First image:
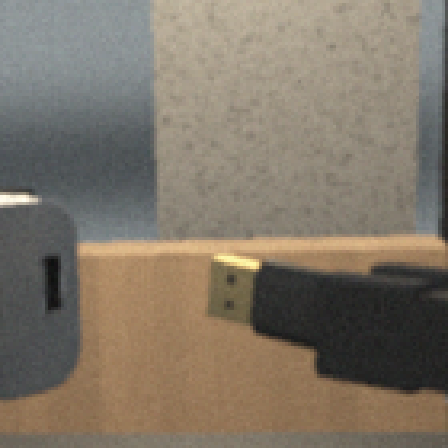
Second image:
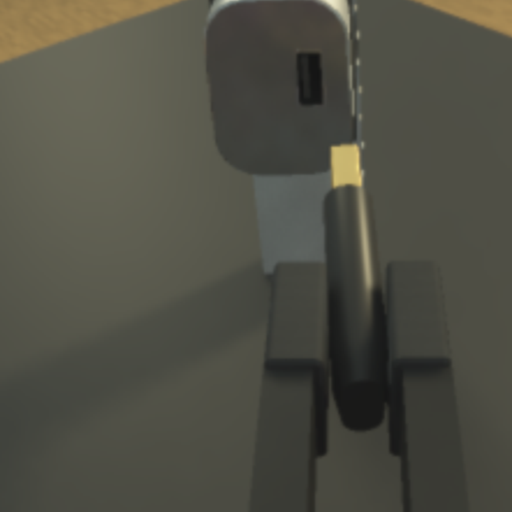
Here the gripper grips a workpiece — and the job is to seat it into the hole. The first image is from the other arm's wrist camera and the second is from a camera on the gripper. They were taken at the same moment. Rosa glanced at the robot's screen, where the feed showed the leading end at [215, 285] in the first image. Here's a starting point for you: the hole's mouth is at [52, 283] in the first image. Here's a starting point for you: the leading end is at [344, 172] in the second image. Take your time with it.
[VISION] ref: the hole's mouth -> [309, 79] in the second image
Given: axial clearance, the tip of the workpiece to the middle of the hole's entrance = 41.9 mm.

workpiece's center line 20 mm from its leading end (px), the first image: [296, 305]
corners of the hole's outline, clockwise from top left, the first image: [41, 257], [59, 254], [62, 310], [44, 313]
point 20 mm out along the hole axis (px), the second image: [306, 126]
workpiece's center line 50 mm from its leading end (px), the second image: [362, 405]
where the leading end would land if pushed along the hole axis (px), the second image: [345, 65]
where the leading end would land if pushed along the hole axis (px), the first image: [77, 266]
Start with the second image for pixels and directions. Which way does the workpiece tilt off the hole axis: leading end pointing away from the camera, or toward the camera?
toward
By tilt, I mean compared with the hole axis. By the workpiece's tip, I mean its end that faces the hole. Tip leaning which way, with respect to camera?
Toward the camera.
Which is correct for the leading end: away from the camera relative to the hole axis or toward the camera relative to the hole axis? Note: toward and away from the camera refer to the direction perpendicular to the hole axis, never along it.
toward
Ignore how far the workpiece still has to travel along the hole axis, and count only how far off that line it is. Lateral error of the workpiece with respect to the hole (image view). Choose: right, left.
Right
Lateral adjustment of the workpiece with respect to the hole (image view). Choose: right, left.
Left
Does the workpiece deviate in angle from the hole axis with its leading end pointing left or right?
left
